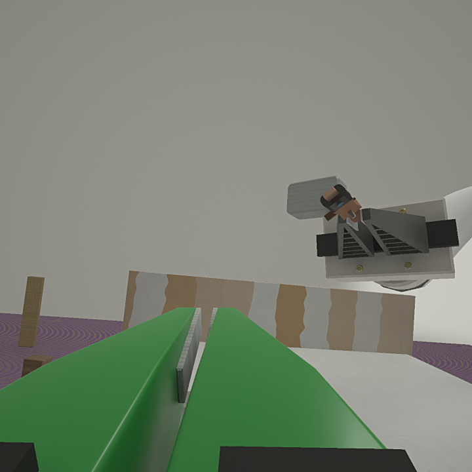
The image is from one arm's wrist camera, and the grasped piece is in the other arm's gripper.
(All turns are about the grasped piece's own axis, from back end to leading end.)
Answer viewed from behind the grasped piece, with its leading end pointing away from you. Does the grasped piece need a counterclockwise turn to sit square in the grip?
Yes
